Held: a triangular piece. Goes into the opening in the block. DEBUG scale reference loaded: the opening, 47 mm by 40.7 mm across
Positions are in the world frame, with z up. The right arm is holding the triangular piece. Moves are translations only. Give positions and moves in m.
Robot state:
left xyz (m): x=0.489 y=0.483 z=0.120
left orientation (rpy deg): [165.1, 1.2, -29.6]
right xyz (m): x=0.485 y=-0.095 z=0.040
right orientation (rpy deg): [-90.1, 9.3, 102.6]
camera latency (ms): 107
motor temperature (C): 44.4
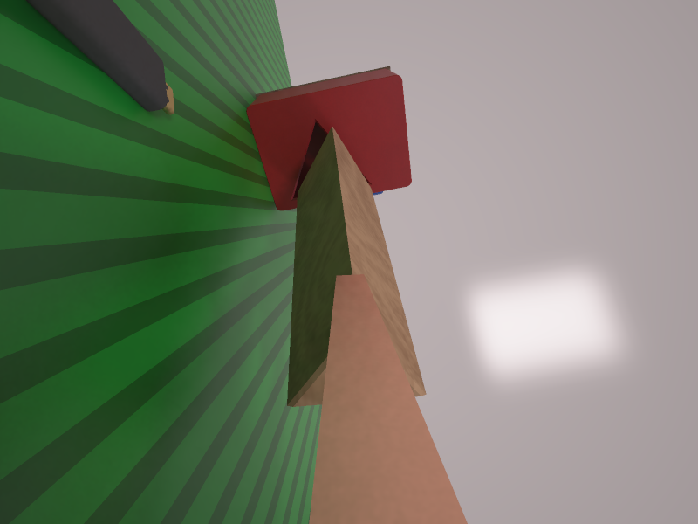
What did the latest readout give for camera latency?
107 ms
